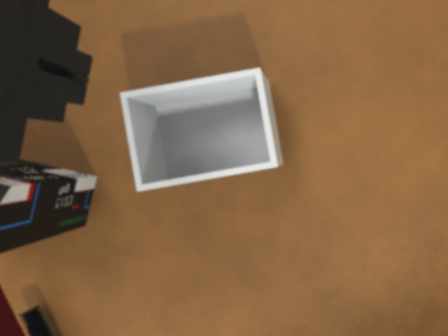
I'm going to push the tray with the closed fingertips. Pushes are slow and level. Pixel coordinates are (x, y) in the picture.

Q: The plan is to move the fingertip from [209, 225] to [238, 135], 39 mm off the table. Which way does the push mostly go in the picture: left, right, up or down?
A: up

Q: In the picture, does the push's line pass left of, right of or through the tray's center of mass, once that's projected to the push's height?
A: Right of it

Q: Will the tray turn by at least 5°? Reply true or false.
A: true
